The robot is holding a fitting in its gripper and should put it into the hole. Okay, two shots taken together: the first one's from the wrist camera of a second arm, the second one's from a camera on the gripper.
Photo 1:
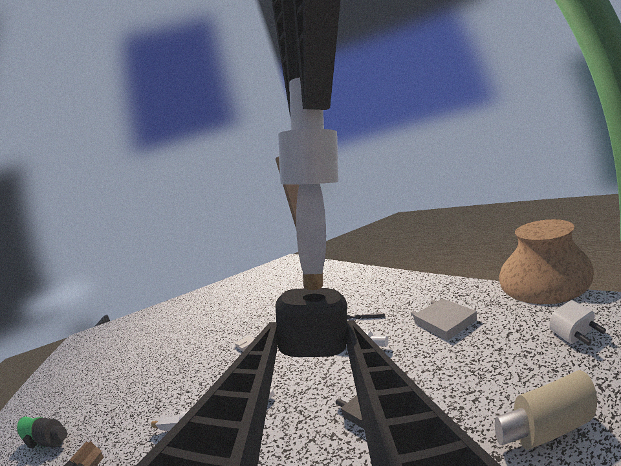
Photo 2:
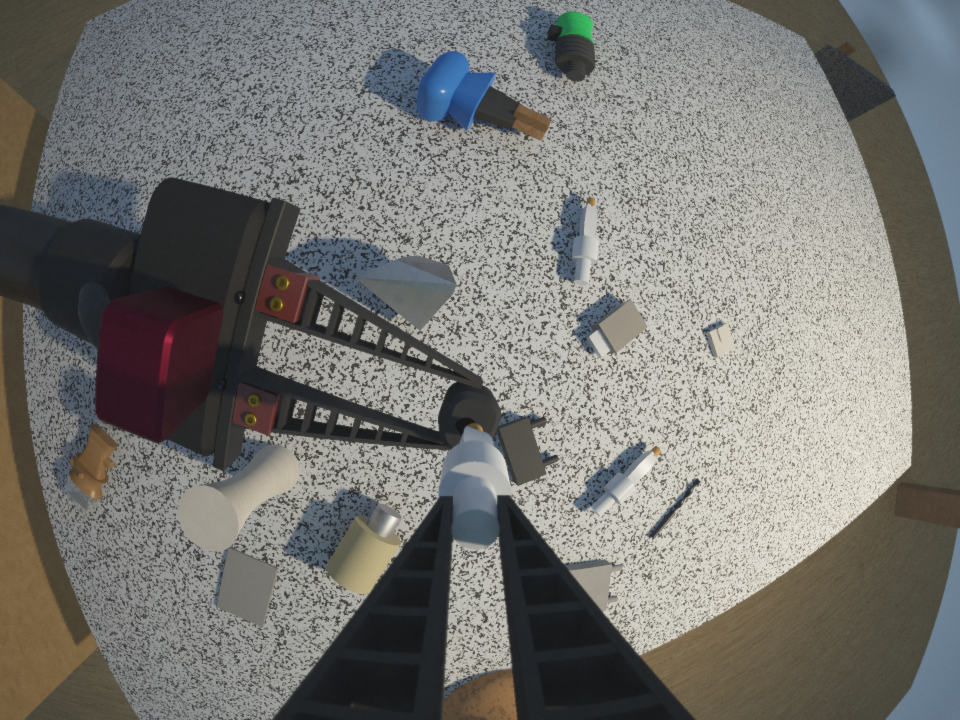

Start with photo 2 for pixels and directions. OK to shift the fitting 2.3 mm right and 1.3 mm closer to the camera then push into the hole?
No. That move goes the wrong way. Tilt the fitting's tail end 5 degrees right and 5 degrees farther from the camera, pivoting on its tip. Shift the fitting 2.3 mm left and 1.3 mm closer to the camera. Then push it straight in.
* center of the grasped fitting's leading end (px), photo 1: (313, 286)
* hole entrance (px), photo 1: (314, 297)
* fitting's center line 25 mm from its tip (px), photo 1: (310, 210)
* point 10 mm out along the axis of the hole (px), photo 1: (313, 267)
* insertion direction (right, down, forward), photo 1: [0.02, 0.99, 0.12]
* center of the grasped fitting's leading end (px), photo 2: (473, 431)
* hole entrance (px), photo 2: (465, 427)
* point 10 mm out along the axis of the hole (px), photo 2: (468, 437)
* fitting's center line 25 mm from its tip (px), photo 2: (474, 458)
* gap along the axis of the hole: 3.1 mm
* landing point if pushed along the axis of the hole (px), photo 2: (472, 428)
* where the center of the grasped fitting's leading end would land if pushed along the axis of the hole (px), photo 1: (313, 294)

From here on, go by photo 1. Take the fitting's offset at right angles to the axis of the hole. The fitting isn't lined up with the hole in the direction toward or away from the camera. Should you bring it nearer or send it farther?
Nearer

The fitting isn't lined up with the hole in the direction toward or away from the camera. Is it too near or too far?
Too far
